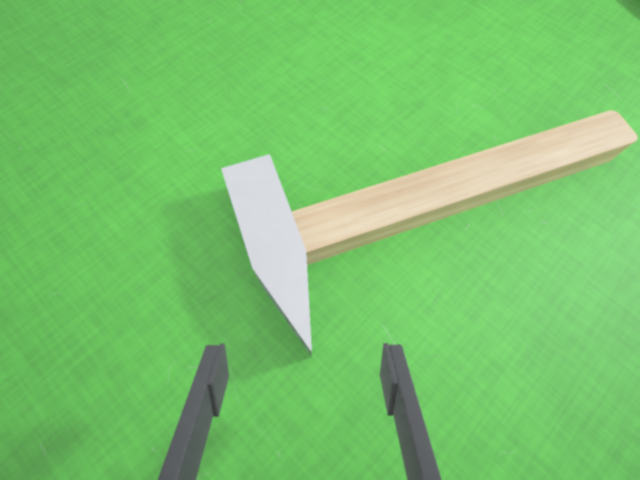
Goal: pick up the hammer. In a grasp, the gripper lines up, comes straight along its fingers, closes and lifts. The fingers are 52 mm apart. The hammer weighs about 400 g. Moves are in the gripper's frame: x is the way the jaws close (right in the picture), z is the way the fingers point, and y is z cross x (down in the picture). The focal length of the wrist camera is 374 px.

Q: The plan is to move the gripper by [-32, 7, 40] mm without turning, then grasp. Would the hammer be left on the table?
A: Yes
